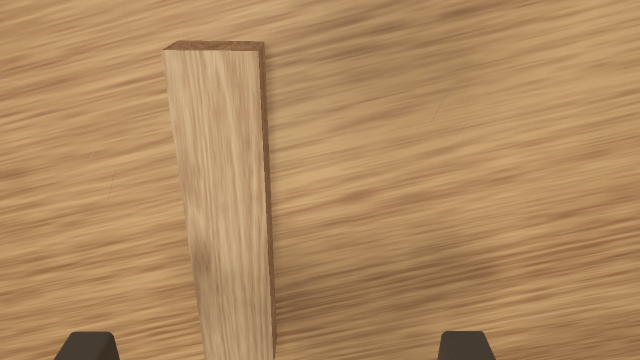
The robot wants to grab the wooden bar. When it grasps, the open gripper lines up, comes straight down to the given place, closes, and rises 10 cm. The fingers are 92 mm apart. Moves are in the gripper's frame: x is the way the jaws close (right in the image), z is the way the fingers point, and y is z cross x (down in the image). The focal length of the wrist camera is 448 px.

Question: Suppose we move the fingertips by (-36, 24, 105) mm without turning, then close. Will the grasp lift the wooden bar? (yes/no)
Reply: yes
